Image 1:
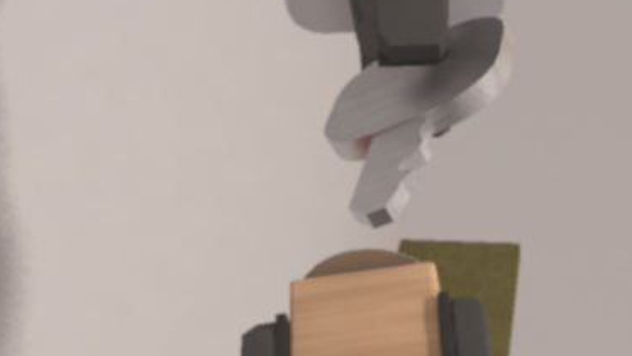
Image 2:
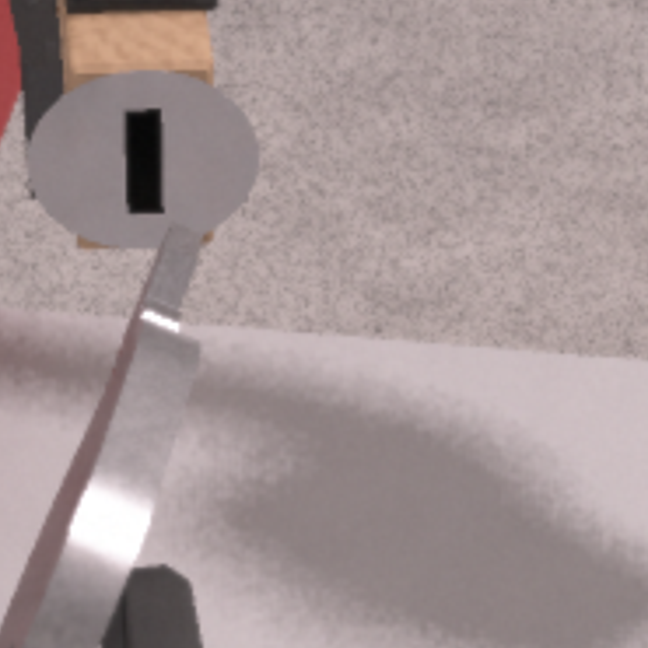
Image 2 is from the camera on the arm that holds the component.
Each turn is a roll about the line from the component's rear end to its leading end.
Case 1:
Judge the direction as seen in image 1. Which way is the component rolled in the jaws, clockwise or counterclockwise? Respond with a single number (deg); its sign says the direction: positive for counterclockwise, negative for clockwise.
29

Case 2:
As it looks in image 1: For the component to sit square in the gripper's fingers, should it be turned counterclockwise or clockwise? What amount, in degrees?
clockwise, 29°

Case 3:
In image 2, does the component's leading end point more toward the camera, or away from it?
away

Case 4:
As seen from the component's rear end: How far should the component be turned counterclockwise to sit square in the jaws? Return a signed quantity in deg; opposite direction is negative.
29
